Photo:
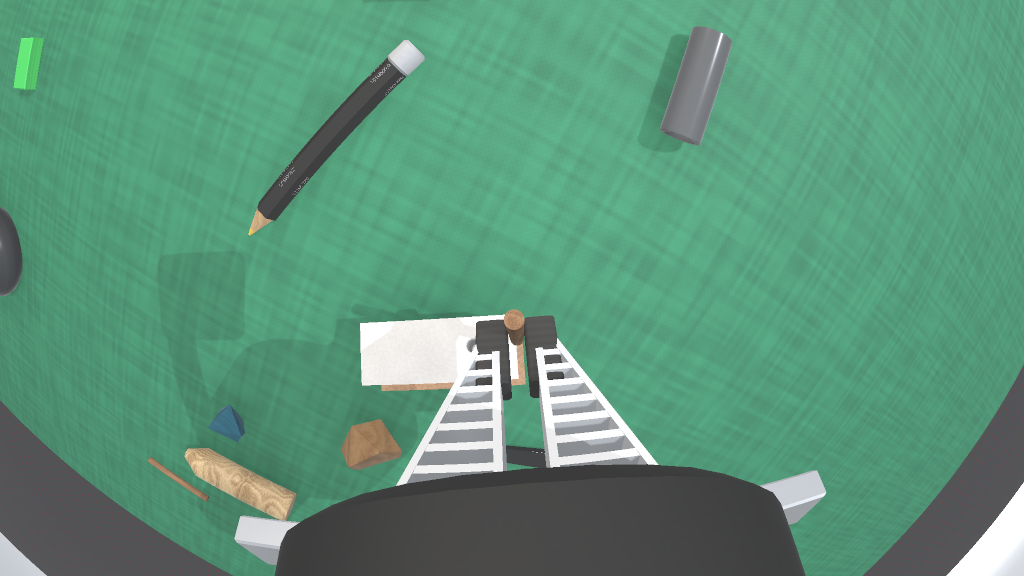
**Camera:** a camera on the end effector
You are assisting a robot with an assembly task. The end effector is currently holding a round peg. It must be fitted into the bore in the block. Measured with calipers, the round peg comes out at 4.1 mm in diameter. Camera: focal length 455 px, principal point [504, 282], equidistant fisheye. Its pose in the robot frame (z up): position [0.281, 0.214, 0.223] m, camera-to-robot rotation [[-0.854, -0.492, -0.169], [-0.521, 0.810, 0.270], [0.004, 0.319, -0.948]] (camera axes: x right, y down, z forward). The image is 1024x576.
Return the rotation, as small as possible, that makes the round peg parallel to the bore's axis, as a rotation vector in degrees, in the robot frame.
[0, 0, 0]
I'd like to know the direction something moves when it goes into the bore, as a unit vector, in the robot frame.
[-0.29, 0.41, -0.86]
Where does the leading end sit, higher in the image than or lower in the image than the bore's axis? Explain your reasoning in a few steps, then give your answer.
Leading end at [517, 339], bore at [473, 345]
Gap along the axis ≈ 17.1 mm
Pushed straight in, it lands at [517, 343]
Its miss has a component of 2.7 px up in the image
Scale that way ≈ 2.89 px/mm
Offset = 2.7 / 2.89 = 0.9 mm
=> Higher
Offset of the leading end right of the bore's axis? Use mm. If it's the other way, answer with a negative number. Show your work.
Leading end at [517, 339], bore at [473, 345]
Gap along the axis ≈ 17.1 mm
Pushed straight in, it lands at [517, 343]
Its miss has a component of 44.1 px right
Scale that way ≈ 2.9 px/mm
Offset = 44.1 / 2.9 = 15.2 mm
=> 15.2
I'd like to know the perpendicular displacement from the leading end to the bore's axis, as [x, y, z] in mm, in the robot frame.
[12.4, 8.8, 0.0]
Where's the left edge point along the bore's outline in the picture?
[466, 345]
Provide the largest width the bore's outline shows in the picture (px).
13 px
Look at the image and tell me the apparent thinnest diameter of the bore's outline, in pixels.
13 px
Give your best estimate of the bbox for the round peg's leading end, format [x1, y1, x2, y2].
[510, 332, 523, 345]
